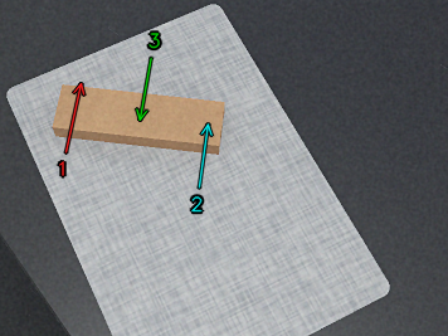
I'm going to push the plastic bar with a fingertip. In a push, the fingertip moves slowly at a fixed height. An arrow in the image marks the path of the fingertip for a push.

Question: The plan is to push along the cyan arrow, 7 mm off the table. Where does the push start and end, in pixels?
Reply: From (199, 187) to (208, 124)

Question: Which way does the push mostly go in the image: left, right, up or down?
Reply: up

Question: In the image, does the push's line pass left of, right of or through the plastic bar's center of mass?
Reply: Right of it

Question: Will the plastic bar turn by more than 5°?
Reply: Yes
